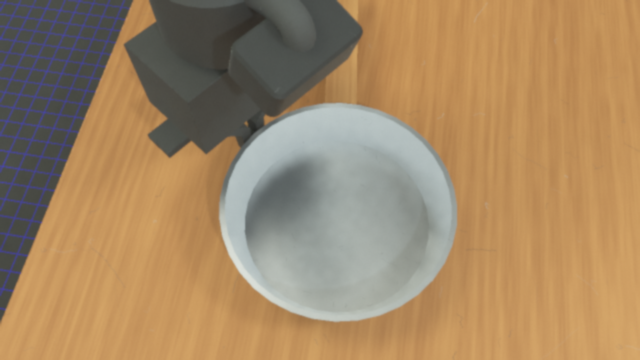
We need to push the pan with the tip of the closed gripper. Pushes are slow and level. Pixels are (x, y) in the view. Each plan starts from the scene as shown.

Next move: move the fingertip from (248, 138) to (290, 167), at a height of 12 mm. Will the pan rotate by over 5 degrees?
No.

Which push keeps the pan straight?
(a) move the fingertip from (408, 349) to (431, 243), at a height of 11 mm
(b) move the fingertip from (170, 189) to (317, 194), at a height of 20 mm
(b)

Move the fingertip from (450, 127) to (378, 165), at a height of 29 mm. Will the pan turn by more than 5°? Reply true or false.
false
